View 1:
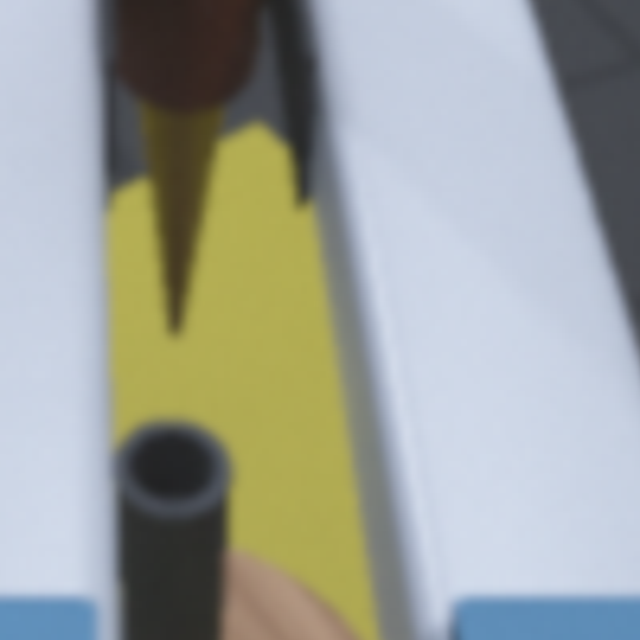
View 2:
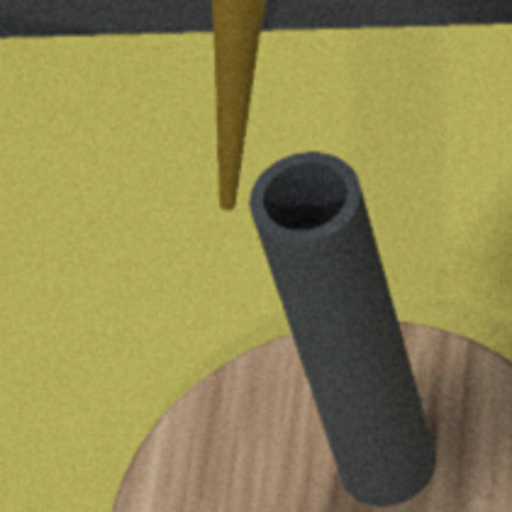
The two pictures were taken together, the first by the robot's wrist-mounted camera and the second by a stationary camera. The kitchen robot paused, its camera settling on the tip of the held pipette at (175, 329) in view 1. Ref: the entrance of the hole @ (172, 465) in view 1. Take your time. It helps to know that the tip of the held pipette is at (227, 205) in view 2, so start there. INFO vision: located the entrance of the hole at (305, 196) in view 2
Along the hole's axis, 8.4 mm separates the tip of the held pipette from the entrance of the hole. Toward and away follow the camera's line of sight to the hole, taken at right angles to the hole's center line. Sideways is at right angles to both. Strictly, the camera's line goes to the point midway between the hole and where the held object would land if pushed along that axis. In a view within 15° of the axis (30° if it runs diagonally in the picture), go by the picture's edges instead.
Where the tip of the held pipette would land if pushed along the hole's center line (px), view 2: (244, 254)
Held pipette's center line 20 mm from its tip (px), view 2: (236, 39)
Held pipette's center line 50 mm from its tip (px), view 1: (184, 49)
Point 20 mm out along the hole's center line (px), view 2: (267, 73)
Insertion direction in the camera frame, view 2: [0.01, 0.59, 0.81]
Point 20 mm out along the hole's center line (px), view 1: (177, 310)
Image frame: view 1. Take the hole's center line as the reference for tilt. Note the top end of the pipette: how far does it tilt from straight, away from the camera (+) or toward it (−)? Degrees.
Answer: -19°
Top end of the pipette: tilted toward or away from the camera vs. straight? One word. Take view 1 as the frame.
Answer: toward
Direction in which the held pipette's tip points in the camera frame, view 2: [-0.18, 0.77, 0.61]
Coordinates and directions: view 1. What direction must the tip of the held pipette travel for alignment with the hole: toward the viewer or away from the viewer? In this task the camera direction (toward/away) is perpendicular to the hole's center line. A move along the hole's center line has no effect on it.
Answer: Toward
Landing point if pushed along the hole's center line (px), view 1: (173, 392)
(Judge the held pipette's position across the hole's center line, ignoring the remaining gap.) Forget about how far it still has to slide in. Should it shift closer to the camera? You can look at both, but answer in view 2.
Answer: No
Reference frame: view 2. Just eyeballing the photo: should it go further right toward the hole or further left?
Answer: It should go further right.
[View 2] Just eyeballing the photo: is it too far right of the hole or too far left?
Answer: It's too far left.
